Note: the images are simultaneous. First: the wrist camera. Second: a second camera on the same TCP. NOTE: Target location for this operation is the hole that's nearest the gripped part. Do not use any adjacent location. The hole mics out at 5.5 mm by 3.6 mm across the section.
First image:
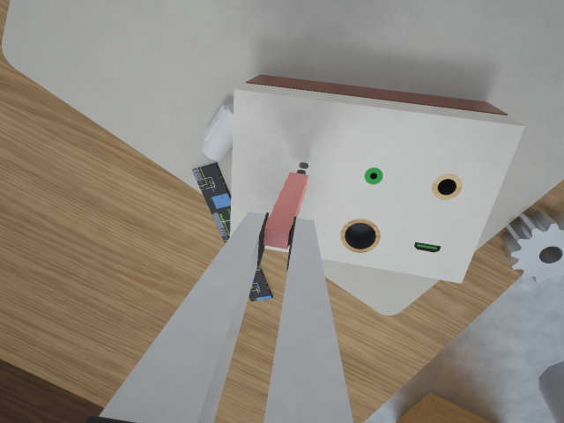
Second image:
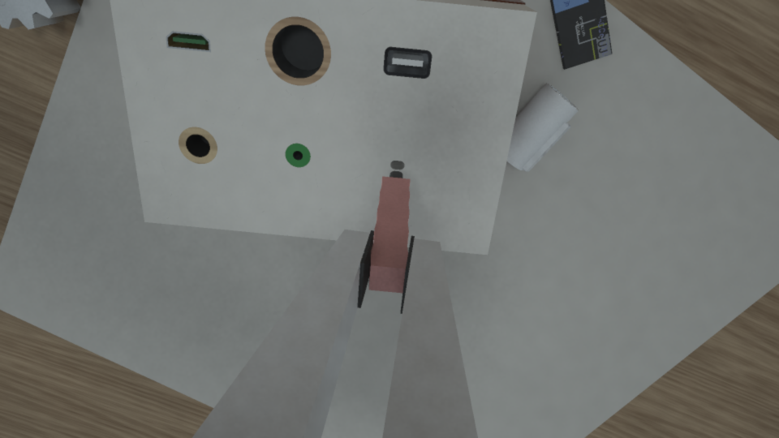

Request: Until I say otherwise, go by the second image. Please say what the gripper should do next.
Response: It's lined up and straight, so slide it straight in.
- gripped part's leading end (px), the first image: (301, 172)
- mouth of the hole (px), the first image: (303, 165)
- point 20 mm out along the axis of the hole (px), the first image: (298, 179)
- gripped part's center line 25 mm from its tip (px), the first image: (294, 190)
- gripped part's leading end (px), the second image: (396, 174)
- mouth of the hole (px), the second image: (397, 165)
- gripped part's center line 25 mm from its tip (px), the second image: (393, 203)
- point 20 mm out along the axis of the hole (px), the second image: (395, 186)
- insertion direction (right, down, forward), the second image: [0.04, -0.48, 0.88]
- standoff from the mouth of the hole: 9.4 mm
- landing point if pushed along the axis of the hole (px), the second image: (397, 164)
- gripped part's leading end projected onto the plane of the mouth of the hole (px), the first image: (303, 166)
